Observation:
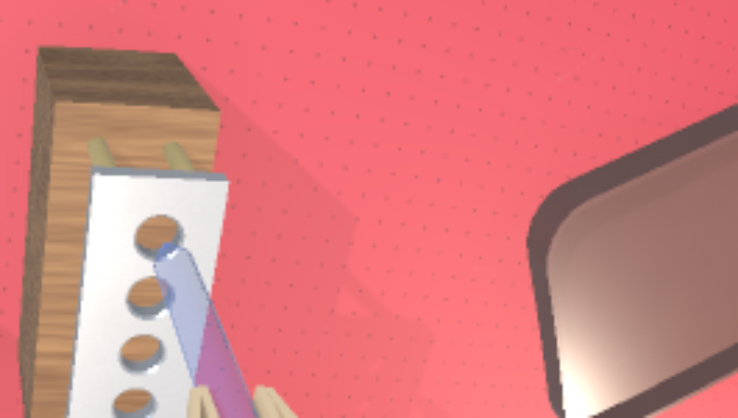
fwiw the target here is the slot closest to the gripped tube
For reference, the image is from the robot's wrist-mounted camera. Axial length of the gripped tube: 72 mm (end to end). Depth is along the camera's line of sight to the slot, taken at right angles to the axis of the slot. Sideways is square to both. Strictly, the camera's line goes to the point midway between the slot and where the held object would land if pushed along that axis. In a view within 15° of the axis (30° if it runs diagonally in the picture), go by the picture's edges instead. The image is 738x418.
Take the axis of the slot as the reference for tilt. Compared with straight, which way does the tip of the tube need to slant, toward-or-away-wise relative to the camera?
Away from the camera

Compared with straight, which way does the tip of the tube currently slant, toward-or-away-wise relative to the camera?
Toward the camera

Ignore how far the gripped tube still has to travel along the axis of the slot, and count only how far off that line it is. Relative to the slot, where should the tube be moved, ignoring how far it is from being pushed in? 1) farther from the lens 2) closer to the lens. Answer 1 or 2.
1

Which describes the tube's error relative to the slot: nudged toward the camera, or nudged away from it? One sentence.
It's nudged toward the camera.
